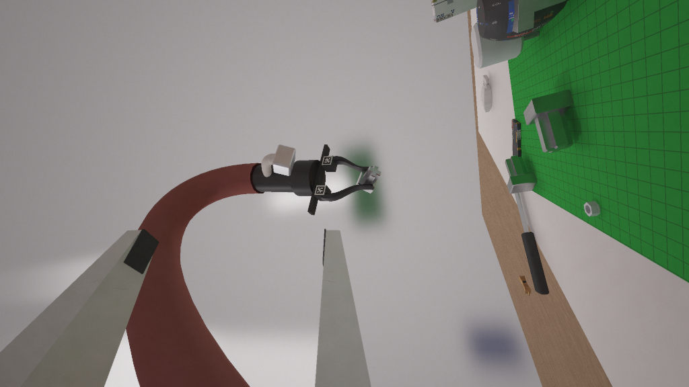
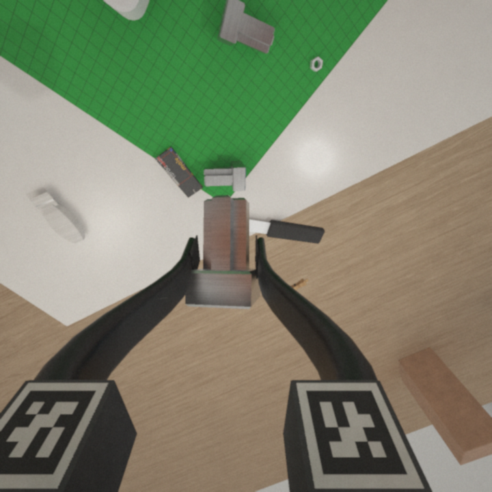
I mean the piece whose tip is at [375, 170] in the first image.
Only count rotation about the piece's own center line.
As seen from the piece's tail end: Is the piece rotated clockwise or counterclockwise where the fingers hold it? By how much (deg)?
11° counterclockwise

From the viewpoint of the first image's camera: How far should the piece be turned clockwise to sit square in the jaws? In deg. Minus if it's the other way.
-11
